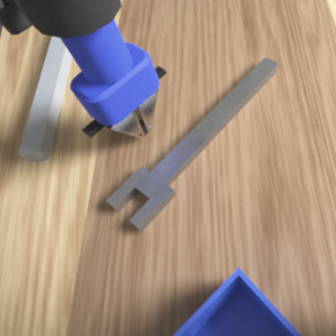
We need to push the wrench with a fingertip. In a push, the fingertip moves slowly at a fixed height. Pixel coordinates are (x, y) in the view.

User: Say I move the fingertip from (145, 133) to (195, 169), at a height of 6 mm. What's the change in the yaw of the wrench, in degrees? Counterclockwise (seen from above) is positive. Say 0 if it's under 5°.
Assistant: 15

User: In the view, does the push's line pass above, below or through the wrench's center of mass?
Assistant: Below it

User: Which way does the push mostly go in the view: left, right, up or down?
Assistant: right
